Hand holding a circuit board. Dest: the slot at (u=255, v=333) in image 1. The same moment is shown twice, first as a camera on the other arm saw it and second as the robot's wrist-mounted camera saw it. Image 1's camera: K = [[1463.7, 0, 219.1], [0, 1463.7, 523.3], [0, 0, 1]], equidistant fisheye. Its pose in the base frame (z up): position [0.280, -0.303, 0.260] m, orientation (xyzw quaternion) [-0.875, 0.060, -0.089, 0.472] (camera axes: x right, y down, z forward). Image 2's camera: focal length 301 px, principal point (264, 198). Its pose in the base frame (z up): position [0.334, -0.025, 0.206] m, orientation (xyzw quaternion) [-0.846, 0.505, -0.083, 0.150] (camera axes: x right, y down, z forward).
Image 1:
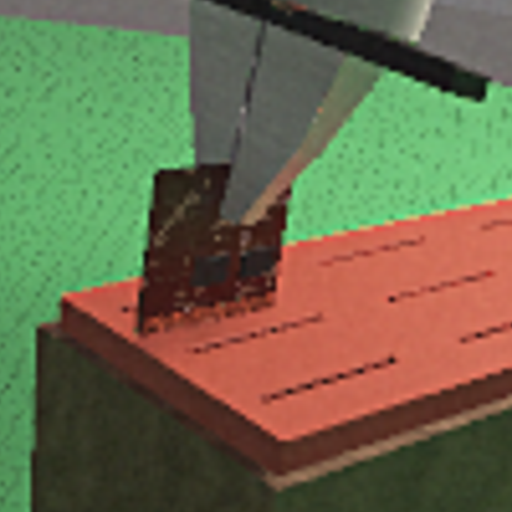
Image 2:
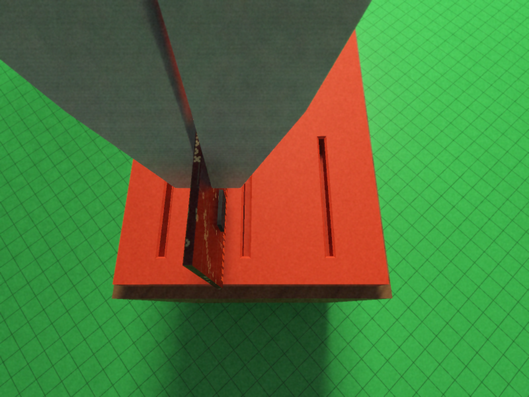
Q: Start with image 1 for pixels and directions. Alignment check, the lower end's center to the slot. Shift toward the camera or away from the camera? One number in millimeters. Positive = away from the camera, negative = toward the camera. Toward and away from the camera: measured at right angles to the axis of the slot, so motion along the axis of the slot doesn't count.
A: 2

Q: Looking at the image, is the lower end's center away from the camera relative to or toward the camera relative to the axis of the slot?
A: toward

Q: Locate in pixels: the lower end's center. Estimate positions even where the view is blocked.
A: (205, 320)

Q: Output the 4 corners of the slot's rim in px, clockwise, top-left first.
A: (184, 349), (316, 314), (321, 317), (189, 353)

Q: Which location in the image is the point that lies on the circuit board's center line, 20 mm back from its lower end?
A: (217, 240)

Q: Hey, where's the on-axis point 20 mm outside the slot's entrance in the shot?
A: (264, 254)

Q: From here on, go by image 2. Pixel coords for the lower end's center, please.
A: (223, 220)

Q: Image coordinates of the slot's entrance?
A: (246, 193)

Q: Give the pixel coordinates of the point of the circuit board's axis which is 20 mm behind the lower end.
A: (213, 195)

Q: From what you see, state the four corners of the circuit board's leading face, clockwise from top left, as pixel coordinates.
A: (224, 162), (229, 162), (222, 288), (217, 288)

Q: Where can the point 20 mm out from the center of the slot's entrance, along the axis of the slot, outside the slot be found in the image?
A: (241, 166)

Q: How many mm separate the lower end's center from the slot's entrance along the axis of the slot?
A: 3 mm

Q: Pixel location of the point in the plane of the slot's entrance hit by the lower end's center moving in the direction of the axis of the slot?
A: (224, 222)

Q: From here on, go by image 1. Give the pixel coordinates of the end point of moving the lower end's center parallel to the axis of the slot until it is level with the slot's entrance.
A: (204, 330)

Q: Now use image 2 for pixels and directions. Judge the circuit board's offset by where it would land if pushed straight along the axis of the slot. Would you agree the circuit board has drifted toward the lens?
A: Yes

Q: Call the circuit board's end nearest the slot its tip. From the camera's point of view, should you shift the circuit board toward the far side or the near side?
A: The far side
